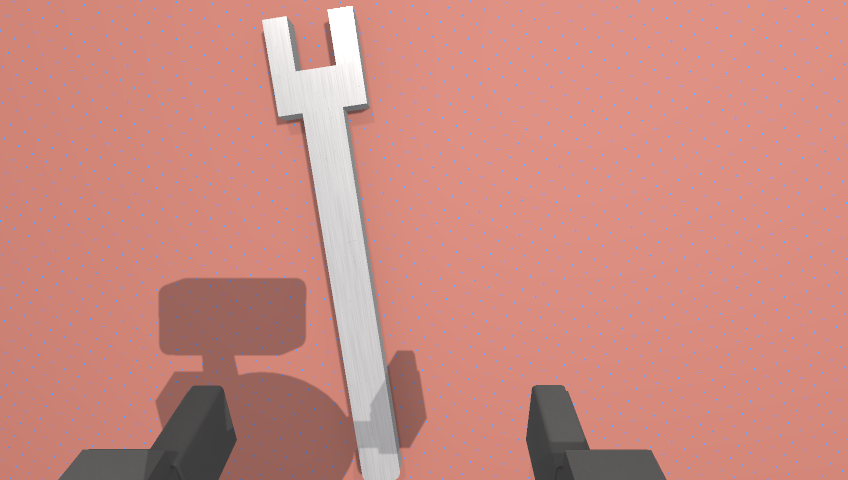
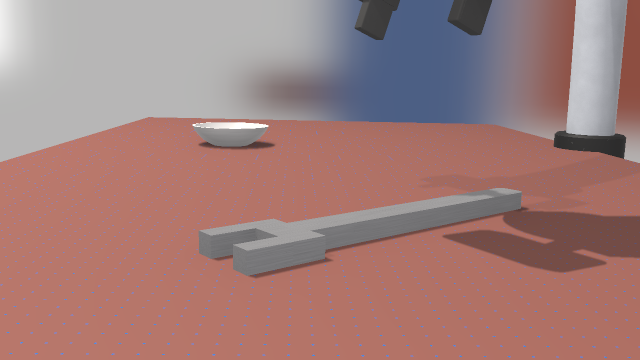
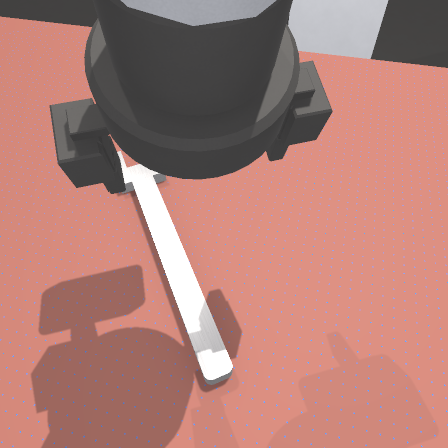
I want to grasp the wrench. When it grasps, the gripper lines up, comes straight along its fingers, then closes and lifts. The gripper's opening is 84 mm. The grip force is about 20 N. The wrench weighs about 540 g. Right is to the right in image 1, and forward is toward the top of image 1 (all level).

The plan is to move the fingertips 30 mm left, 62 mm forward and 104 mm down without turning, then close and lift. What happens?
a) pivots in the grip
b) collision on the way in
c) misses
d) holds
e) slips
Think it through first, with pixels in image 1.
Open fingertips: [256, 195] and [424, 193]
Their height above the table: 17 mm
Way in: clear.
Between the pads: nothing. They close 2 mm short of it.
Answer: c

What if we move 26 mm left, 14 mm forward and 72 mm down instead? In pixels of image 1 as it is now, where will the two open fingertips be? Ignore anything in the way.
[242, 304] and [433, 303]

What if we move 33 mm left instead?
[117, 413] and [412, 412]
